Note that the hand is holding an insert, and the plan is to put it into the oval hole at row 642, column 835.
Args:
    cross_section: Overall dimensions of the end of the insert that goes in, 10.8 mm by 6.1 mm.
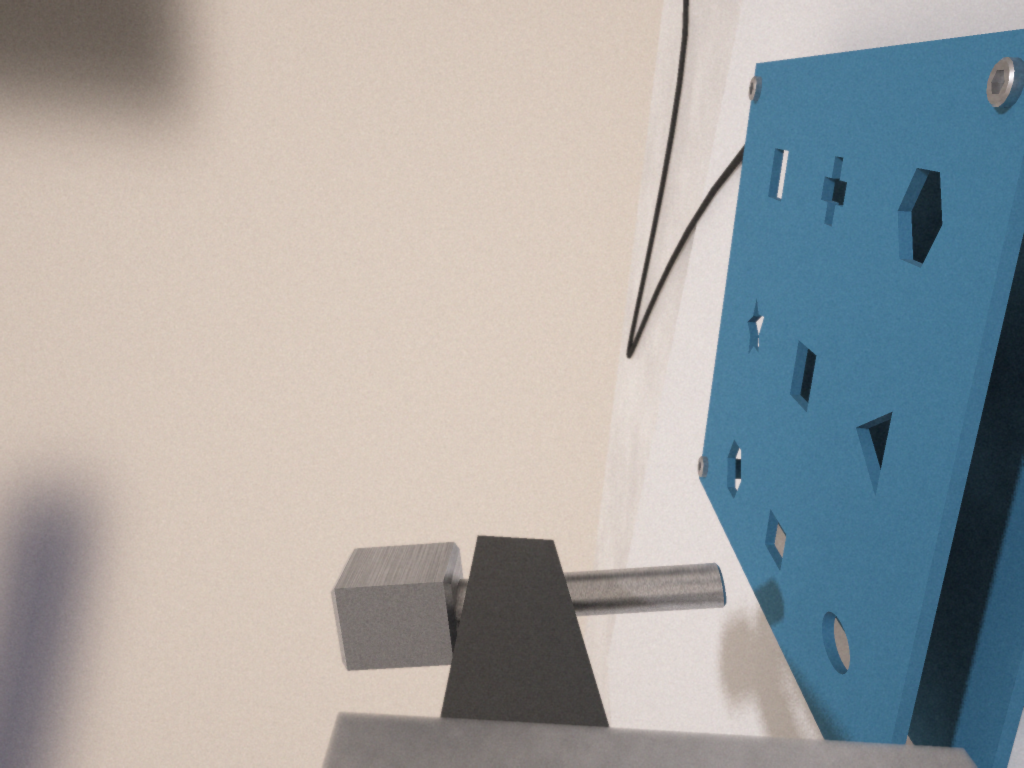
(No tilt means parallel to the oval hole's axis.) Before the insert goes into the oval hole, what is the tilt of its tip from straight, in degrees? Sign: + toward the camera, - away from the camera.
+7°

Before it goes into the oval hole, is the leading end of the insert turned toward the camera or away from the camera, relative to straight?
toward

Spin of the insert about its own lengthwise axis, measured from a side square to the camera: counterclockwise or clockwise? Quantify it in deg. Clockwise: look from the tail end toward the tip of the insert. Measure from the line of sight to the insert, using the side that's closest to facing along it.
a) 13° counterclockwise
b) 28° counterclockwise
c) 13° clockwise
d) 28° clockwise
d

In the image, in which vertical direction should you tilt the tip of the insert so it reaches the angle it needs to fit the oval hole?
Down

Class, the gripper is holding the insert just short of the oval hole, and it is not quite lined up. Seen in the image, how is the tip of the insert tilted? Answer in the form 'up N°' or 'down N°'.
up 7°

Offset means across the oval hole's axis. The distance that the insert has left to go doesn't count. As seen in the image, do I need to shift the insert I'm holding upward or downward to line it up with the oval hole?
downward

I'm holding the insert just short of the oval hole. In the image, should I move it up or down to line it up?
down

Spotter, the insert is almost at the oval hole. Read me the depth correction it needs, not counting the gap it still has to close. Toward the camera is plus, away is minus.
+13.7 mm

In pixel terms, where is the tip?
(721, 584)

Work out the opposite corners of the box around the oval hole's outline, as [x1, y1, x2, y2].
[822, 611, 849, 674]

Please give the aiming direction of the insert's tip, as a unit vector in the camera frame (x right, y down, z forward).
[0.99, -0.08, -0.08]

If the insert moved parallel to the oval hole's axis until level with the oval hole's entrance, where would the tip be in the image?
(803, 589)

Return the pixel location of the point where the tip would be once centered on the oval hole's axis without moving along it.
(744, 636)
